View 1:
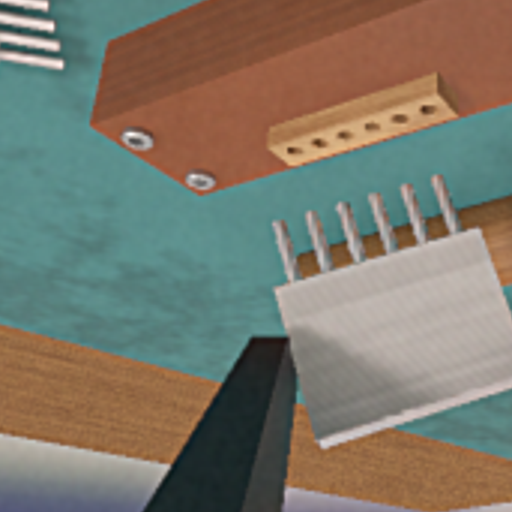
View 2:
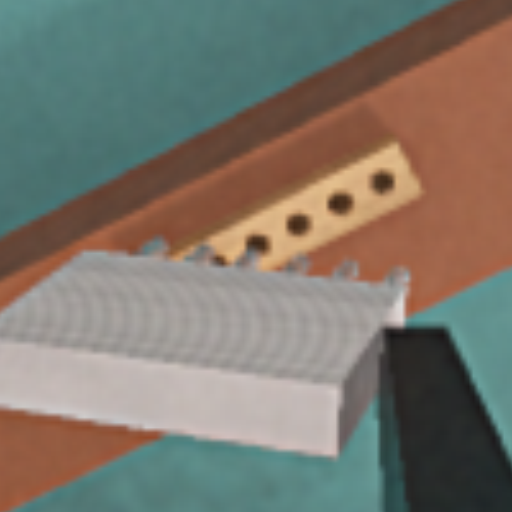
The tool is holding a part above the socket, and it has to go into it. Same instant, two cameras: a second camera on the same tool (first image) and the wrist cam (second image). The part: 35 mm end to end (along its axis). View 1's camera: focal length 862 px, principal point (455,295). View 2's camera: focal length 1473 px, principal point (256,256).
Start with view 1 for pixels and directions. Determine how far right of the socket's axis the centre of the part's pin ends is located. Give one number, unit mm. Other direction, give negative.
1
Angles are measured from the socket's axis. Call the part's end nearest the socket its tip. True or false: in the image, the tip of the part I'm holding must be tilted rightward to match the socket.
True
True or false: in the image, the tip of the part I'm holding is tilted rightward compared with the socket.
False
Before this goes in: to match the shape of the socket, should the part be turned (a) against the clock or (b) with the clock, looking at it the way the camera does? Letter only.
a
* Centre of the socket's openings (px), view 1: (359,132)
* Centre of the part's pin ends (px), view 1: (359,200)
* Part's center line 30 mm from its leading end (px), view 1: (416,380)
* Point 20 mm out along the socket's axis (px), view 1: (351,246)
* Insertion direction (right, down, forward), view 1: [0.02, -0.92, 0.39]
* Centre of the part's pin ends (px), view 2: (276,260)
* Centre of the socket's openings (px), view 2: (277,235)
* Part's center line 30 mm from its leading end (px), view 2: (168,373)
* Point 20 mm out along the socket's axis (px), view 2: (284,311)
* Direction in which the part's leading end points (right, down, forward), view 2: [0.31, -0.31, 0.90]
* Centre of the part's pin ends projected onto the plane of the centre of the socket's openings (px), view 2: (273,221)
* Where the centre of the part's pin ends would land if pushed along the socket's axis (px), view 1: (363,138)
